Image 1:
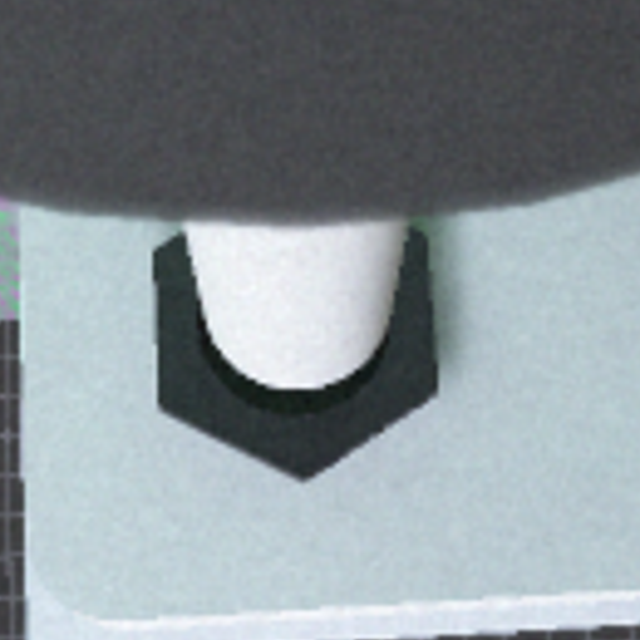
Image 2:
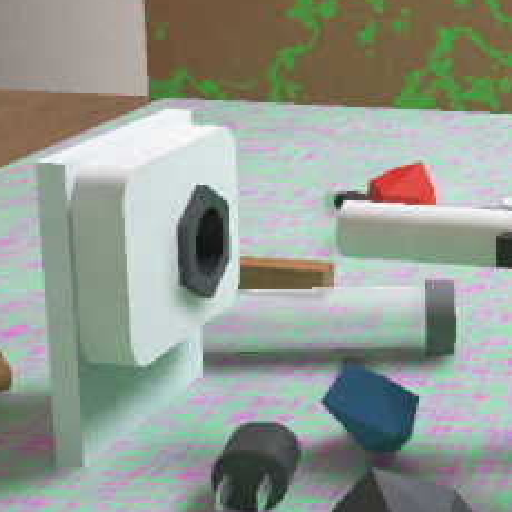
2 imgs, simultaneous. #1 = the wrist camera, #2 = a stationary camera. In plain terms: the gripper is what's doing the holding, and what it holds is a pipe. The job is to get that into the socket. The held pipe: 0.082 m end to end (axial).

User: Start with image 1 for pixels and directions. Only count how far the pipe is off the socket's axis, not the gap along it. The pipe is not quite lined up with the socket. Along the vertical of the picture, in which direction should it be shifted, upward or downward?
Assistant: Upward
